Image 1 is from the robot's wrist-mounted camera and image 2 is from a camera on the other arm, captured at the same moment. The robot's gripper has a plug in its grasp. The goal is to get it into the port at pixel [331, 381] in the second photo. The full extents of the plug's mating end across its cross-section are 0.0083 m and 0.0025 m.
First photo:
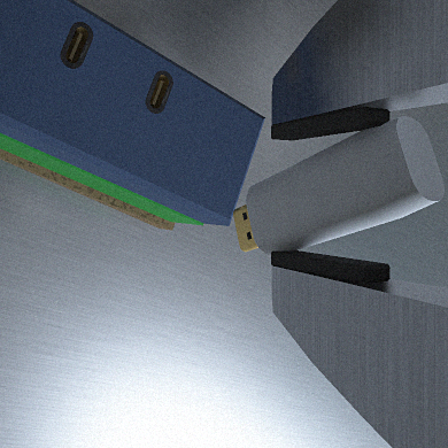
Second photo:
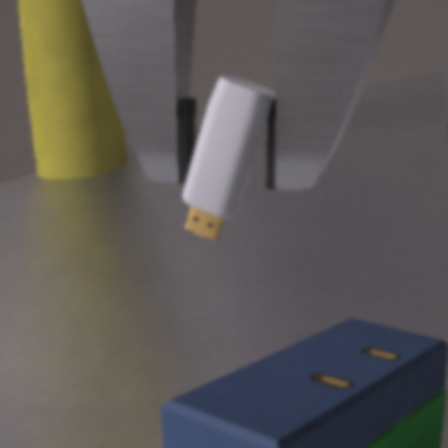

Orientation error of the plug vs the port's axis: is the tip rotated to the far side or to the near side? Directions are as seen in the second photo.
far side
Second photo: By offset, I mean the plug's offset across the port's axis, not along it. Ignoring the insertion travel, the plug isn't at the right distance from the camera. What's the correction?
Bring it closer to the camera.
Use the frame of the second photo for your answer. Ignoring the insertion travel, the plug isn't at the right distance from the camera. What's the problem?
It's too far from the camera.
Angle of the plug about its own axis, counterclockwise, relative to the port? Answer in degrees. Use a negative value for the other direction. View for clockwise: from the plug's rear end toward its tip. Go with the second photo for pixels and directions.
+22
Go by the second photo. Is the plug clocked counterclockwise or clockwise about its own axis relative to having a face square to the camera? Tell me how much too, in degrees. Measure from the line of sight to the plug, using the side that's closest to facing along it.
Can't tell exactly from this view: probably between 21° clockwise and 9° counterclockwise. A closer look or another angle would help.
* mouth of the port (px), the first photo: x=159, y=92
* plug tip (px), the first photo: x=240, y=230
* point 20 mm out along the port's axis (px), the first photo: x=202, y=74
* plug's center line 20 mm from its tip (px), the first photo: x=323, y=197
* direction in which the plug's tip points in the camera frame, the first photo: [-0.53, 0.31, 0.79]
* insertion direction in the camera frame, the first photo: [-0.48, -0.01, 0.88]
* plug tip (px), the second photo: x=201, y=233
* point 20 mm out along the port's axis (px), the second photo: x=335, y=298
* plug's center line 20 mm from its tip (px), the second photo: x=225, y=153
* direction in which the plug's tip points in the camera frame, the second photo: [-0.31, 0.84, 0.44]
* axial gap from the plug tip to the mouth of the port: 32.6 mm
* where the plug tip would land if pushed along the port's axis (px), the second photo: x=203, y=366
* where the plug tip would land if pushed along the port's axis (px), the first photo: x=161, y=221
